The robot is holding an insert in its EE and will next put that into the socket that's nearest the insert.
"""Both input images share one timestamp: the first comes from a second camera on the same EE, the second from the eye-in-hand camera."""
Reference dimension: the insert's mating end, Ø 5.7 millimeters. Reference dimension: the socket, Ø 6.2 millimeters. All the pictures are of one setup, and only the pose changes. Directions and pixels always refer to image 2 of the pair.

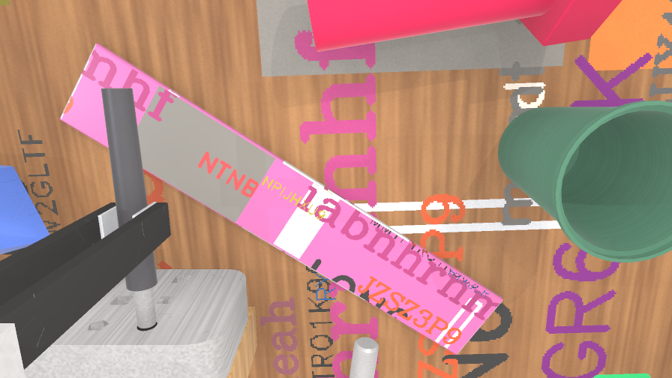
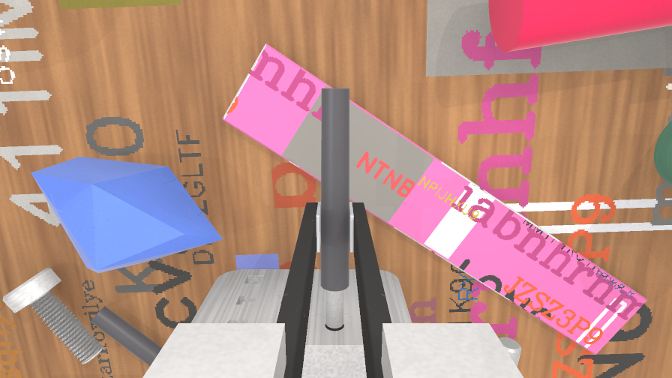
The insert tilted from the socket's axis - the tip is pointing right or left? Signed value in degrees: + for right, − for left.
-0.2

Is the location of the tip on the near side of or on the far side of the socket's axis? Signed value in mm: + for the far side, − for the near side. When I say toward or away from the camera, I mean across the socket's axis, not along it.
0.2
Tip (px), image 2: (334, 323)
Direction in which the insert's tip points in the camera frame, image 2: [0.00, 0.96, 0.26]

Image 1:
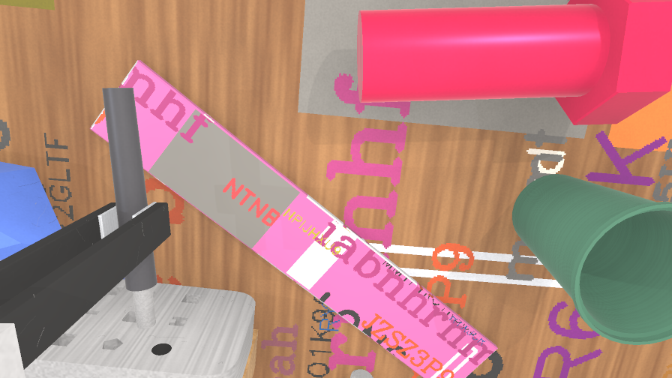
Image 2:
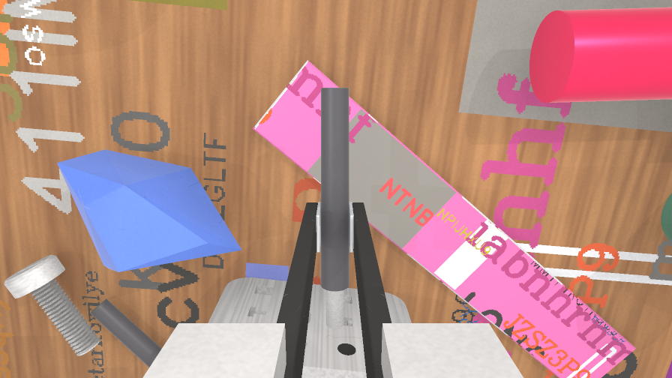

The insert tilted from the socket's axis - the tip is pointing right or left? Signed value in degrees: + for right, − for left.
7.4

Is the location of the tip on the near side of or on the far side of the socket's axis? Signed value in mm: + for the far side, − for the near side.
-0.5
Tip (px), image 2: (335, 324)
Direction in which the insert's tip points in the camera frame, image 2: [0.00, 0.97, 0.24]

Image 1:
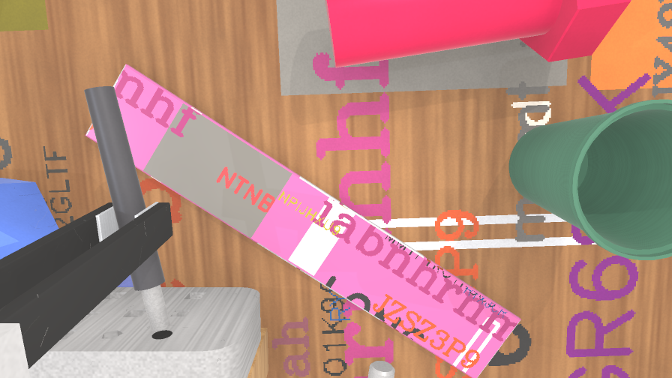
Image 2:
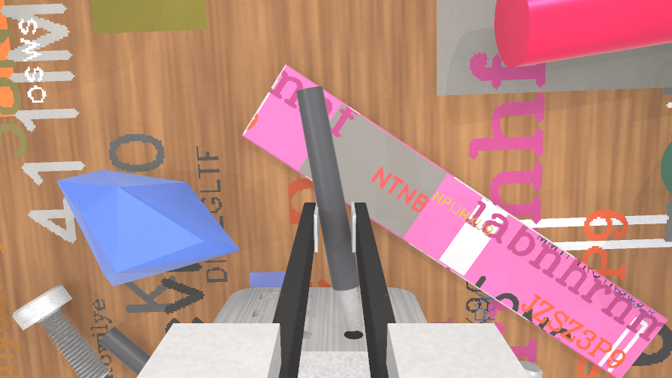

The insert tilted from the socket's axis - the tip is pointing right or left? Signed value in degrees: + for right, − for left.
10.5

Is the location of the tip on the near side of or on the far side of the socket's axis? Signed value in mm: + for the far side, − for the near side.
-1.1
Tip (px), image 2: (354, 327)
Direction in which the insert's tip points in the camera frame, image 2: [0.18, 0.97, 0.14]
